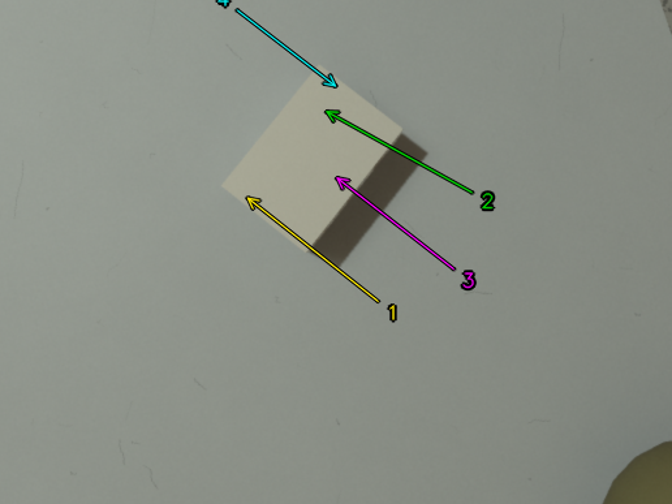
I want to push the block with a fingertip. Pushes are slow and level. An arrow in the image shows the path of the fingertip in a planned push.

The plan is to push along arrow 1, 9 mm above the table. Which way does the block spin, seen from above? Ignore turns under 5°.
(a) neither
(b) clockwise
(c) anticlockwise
b
